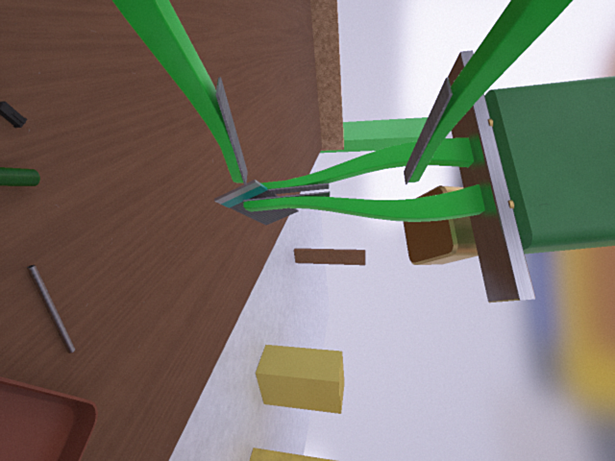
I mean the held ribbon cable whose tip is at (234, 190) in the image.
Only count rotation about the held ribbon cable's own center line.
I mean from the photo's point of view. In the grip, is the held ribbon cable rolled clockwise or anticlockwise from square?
anticlockwise
